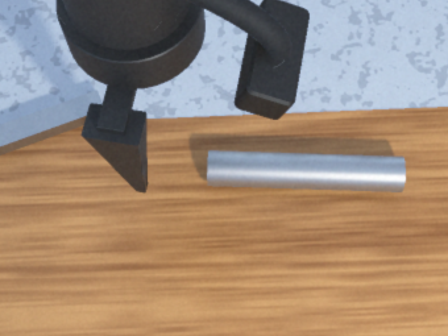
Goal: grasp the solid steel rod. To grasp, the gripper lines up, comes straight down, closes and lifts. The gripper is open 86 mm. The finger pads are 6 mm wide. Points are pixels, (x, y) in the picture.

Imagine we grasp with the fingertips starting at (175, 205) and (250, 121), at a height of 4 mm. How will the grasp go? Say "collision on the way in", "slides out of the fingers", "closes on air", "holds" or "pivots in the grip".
slides out of the fingers
